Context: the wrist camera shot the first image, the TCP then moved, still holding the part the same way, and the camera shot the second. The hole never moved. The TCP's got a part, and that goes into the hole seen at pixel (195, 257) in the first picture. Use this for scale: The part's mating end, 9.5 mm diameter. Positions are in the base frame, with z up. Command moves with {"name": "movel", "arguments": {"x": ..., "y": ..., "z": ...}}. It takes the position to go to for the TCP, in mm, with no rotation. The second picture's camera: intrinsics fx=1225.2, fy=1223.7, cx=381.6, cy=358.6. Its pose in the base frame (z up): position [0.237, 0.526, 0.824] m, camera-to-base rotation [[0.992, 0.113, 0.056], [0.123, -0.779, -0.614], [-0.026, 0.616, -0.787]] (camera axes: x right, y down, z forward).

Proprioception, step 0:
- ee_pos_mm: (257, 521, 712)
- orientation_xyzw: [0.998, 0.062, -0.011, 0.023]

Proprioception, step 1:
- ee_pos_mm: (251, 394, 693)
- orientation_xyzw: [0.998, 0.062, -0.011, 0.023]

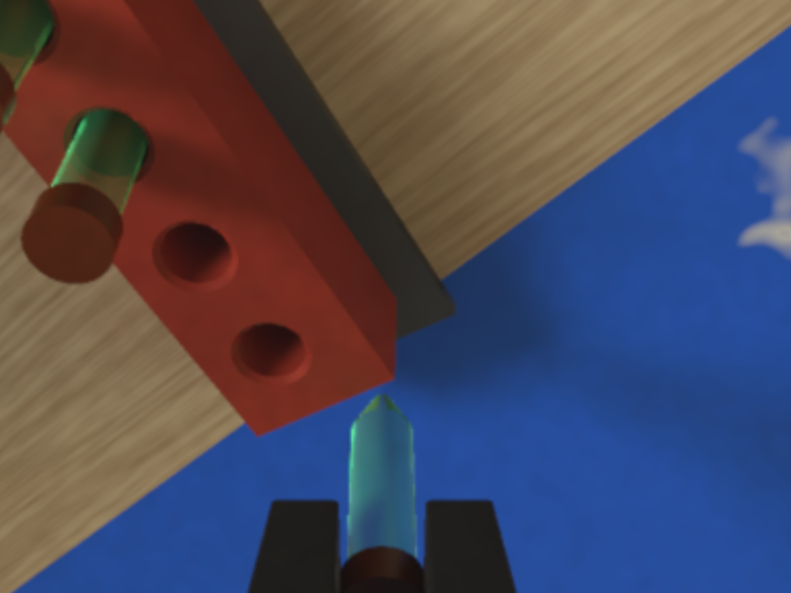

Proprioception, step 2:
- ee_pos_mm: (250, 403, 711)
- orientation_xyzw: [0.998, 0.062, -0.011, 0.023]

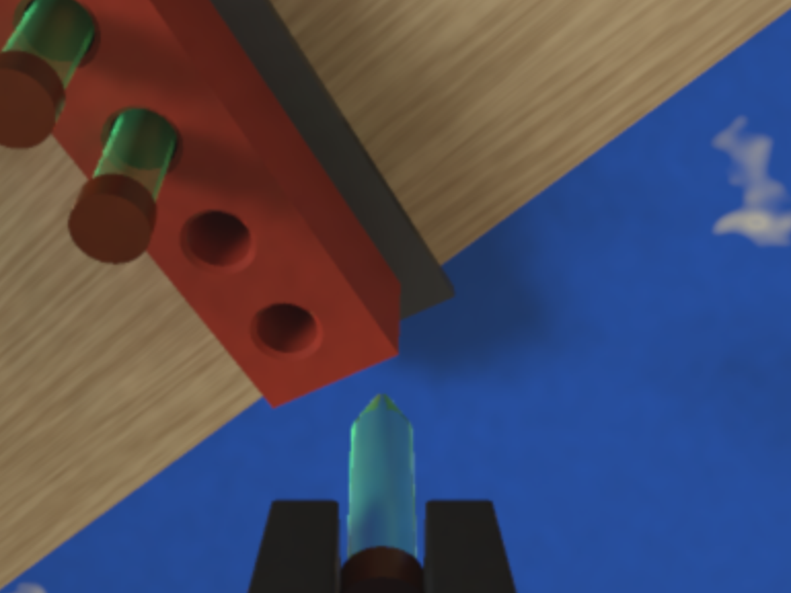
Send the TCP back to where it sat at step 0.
{"name": "movel", "arguments": {"x": 257, "y": 521, "z": 712}}
